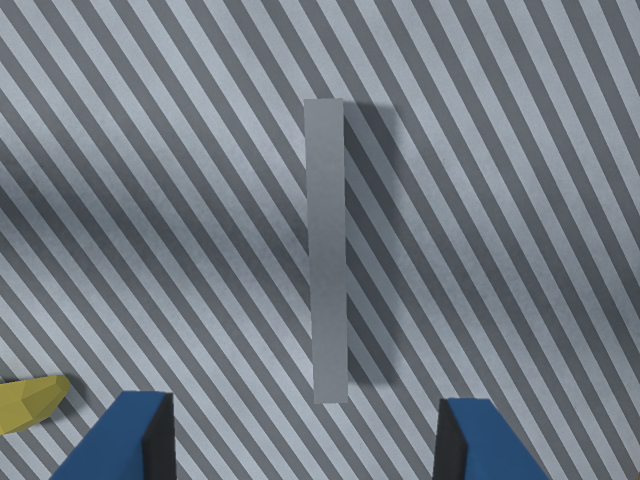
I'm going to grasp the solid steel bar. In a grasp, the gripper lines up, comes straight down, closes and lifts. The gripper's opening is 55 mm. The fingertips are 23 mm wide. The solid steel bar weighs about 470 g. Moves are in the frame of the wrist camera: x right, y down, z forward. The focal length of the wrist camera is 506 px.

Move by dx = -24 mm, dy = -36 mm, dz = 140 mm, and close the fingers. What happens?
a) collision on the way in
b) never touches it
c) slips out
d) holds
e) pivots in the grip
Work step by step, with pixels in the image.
Open fingertips: (208, 252) and (320, 255)
Their height above the table: 5 mm
Way in: a finger hits the solid steel bar at (324, 244).
Answer: a

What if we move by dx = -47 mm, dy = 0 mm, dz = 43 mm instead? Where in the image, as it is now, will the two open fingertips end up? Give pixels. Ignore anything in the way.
(59, 383) and (245, 387)

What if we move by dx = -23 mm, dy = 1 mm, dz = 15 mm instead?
(95, 419) and (324, 424)

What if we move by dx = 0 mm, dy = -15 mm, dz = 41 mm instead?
(215, 332) and (403, 337)

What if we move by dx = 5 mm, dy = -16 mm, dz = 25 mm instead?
(223, 341) and (433, 346)

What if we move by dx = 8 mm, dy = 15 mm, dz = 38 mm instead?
(241, 440) and (431, 444)

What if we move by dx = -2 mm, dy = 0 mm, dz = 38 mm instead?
(205, 387) and (396, 392)

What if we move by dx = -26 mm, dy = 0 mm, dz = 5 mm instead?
(64, 431) and (312, 436)
